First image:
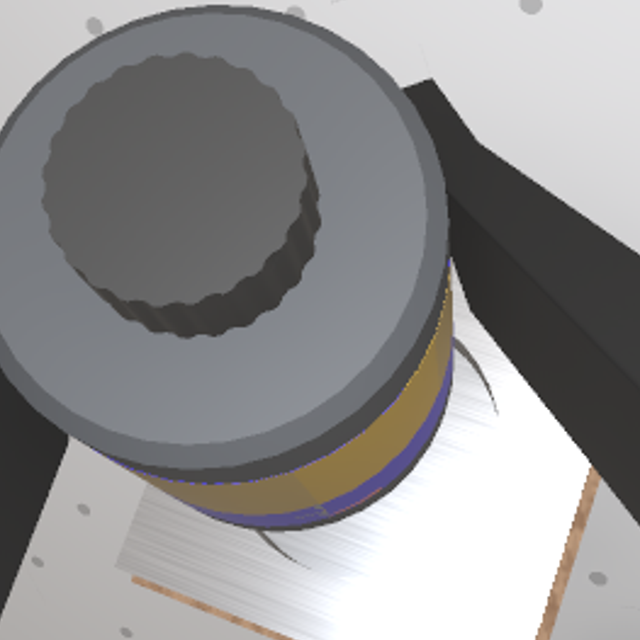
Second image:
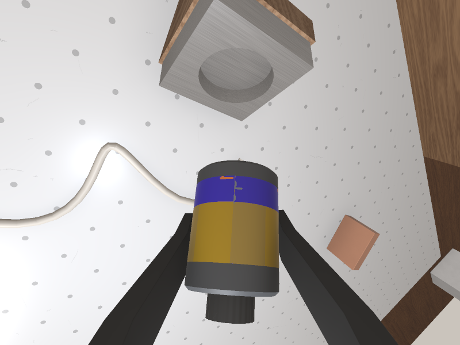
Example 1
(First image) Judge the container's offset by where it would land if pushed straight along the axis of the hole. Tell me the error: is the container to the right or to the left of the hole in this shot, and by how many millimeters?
To the left, 1.5 millimeters
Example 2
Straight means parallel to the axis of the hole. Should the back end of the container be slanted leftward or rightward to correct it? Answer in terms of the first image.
It should be slanted leftward.
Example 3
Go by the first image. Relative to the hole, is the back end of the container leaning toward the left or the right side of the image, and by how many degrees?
Toward the right side, 3 degrees
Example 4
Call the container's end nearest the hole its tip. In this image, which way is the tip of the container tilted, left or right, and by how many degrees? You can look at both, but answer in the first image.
Left, 3 degrees
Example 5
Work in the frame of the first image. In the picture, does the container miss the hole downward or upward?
It misses downward in the picture.
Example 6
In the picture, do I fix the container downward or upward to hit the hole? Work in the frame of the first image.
Fix it upward in the picture.
